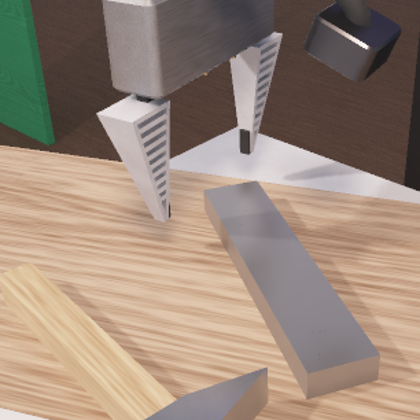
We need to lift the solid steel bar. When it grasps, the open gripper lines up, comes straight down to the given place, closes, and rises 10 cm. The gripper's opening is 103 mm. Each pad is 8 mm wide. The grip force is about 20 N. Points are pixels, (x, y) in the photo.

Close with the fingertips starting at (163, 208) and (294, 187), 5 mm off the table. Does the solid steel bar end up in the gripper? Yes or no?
No
